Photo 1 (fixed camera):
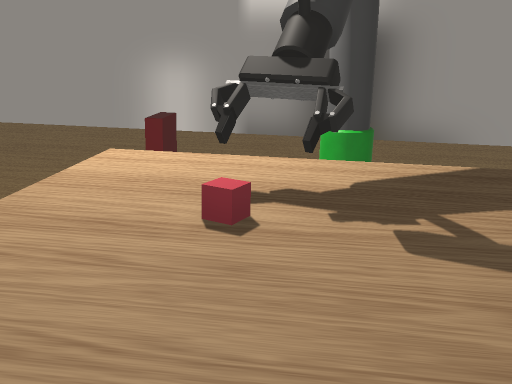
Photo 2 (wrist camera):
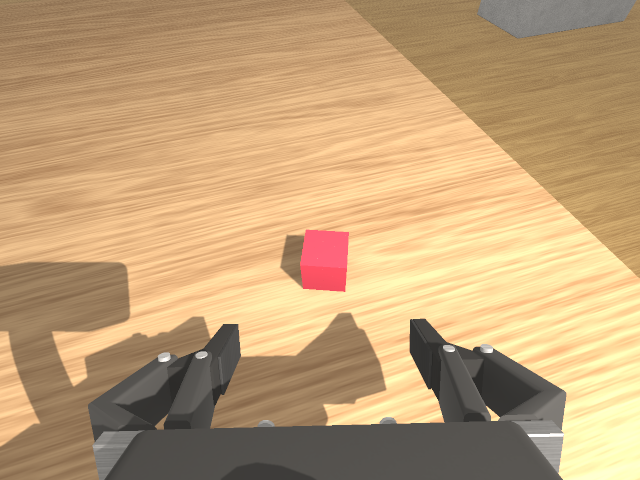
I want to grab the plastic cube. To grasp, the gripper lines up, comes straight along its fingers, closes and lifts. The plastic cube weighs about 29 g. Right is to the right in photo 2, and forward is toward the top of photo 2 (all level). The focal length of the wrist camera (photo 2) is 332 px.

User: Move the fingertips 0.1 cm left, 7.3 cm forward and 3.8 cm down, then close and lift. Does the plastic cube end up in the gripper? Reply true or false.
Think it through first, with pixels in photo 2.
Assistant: Open fingertips: (263, 263) and (381, 260)
Their height above the table: 1.9 cm
Way in: clear.
The fingers overlap it by 2.0 cm from their tips.
Width at the pads: 3.3 cm
Once gripped, the pads press on it head-on.
Weight: about 29 g
Center of mass: (325, 260)
The pads can hold that.
Answer: true
